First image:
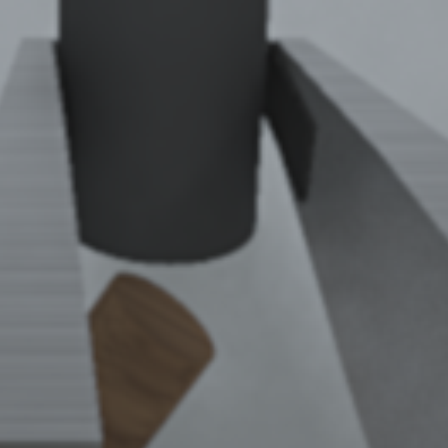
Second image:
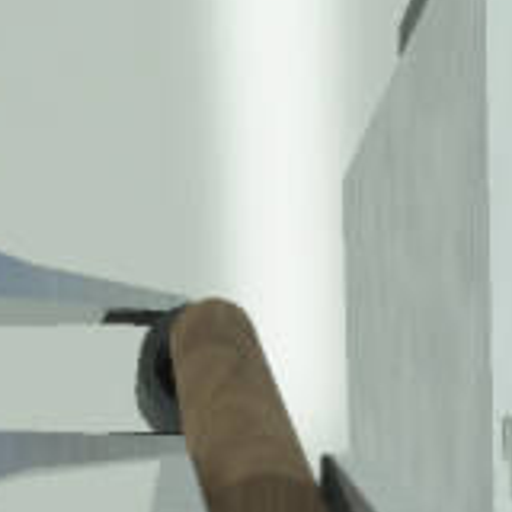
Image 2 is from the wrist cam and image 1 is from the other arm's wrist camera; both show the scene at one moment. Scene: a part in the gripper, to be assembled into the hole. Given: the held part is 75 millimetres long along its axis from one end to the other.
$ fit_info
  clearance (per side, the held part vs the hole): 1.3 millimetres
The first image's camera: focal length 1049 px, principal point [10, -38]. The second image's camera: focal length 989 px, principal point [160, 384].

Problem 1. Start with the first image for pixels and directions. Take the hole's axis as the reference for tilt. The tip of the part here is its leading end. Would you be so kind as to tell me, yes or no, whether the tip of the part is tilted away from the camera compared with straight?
Yes
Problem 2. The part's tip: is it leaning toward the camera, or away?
away
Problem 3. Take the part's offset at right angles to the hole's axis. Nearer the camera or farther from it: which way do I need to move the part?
Nearer the camera.
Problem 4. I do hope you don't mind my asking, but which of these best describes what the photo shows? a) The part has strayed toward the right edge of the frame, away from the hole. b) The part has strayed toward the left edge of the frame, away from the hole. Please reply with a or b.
a
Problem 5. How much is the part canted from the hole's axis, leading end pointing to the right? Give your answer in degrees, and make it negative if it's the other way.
+32
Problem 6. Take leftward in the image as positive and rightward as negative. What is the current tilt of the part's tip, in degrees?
-32°
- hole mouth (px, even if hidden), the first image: [154, 214]
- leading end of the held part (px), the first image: [163, 315]
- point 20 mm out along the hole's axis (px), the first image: [150, 343]
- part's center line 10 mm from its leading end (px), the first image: [124, 368]
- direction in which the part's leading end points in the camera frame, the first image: [0.53, -0.82, -0.19]
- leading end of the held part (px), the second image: [213, 339]
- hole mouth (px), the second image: [201, 362]
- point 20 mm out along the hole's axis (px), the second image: [209, 344]
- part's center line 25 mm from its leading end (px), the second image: [226, 386]
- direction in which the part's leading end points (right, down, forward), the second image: [-0.04, -0.39, 0.92]
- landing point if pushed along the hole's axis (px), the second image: [205, 354]
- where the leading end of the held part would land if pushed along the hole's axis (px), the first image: [167, 210]
